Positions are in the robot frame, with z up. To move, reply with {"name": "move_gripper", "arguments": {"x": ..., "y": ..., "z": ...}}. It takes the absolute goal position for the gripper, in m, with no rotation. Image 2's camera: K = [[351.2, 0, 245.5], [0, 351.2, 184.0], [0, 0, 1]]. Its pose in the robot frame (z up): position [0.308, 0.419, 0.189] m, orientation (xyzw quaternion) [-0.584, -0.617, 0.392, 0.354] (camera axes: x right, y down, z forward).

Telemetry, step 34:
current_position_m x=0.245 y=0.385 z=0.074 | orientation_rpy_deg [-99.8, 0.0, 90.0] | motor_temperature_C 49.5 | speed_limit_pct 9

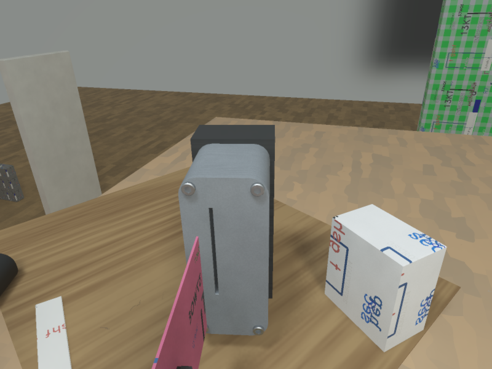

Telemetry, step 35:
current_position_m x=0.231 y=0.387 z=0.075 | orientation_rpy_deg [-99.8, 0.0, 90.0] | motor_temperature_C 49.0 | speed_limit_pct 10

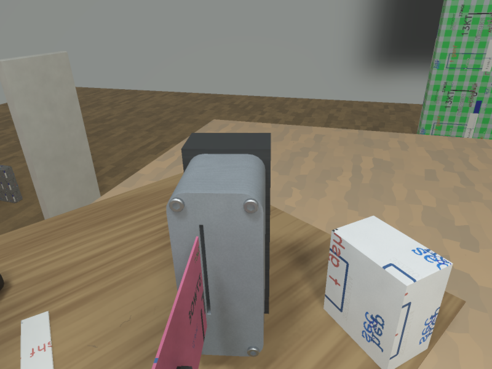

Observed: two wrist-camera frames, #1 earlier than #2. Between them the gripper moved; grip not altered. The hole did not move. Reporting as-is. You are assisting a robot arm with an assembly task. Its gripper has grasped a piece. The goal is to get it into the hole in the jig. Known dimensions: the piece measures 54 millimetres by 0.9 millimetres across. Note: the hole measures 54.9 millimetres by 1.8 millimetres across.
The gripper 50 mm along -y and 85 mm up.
{"name": "move_gripper", "arguments": {"x": 0.231, "y": 0.337, "z": 0.160}}

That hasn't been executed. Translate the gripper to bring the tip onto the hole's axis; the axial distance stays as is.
{"name": "move_gripper", "arguments": {"x": 0.231, "y": 0.387, "z": 0.075}}
